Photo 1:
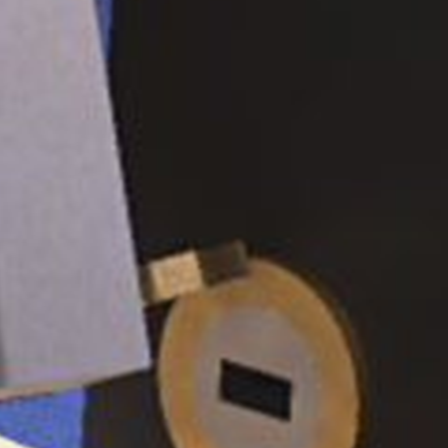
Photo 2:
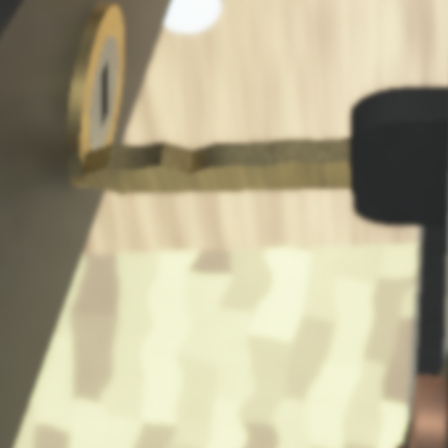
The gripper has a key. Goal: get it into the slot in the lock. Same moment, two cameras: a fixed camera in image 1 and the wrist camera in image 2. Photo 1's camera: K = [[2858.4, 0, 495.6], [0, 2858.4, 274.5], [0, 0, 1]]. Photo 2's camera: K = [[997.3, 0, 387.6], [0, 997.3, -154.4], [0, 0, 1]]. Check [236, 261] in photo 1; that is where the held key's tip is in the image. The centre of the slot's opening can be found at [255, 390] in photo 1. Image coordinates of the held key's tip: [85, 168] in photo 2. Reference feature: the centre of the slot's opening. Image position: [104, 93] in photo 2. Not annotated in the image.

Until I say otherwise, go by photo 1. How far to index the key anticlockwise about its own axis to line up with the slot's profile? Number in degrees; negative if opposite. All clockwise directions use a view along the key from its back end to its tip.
-25

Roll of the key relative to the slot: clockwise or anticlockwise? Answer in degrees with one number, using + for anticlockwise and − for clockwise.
25

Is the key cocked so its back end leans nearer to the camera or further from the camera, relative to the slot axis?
Nearer

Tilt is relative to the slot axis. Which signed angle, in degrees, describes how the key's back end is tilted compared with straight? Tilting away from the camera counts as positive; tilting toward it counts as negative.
-5°
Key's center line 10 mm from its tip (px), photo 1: [149, 283]
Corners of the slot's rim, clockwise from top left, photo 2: [107, 58], [108, 111], [100, 130], [100, 75]
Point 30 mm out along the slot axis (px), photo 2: [383, 113]
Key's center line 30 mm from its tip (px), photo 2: [387, 162]
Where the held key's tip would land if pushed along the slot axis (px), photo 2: [82, 168]
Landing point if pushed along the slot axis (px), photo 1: [239, 260]

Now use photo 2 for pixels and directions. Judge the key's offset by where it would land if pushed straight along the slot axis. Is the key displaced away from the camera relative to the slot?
No
